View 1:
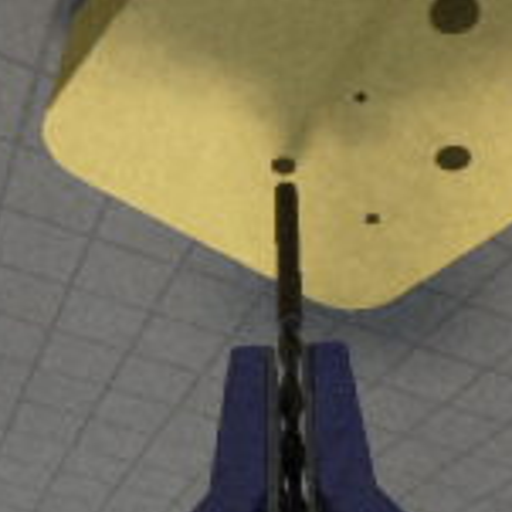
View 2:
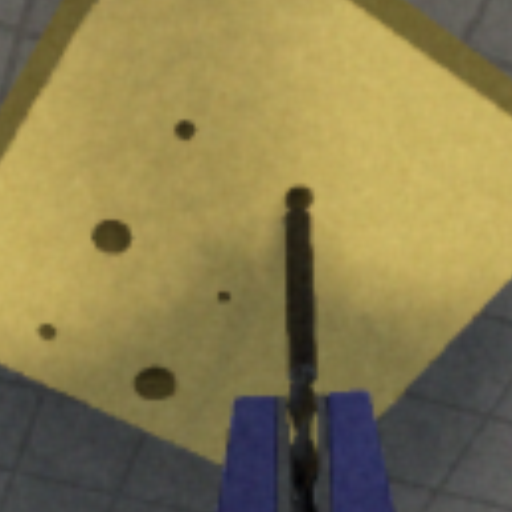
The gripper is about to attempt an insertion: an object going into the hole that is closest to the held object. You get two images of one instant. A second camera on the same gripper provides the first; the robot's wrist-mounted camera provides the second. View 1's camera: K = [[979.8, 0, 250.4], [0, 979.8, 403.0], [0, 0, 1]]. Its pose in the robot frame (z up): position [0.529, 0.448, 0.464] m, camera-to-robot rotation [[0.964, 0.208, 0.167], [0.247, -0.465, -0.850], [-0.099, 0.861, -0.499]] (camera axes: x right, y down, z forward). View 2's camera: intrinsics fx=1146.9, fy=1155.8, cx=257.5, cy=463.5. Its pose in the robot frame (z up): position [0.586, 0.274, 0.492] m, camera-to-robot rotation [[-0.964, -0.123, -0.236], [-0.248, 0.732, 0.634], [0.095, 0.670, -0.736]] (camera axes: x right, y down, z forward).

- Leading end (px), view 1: (285, 188)
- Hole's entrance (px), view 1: (283, 166)
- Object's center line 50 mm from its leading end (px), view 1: (294, 469)
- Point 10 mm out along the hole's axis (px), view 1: (277, 218)
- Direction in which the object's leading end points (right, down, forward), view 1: [0.00, -0.78, 0.63]
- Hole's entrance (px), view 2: (299, 199)
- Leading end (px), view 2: (297, 216)
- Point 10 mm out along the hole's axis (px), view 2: (309, 240)
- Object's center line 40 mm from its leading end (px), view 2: (305, 466)
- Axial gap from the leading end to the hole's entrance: 4 mm
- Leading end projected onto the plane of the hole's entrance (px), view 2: (293, 199)
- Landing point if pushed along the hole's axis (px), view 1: (288, 167)
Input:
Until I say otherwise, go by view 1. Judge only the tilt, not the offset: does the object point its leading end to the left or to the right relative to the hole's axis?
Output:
Left
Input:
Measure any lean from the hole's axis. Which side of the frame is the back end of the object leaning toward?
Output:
Right
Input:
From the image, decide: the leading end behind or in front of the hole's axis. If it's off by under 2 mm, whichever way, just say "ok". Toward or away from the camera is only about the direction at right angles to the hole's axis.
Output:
ok
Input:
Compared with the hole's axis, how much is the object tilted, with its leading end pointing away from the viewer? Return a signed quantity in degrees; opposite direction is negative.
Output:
9
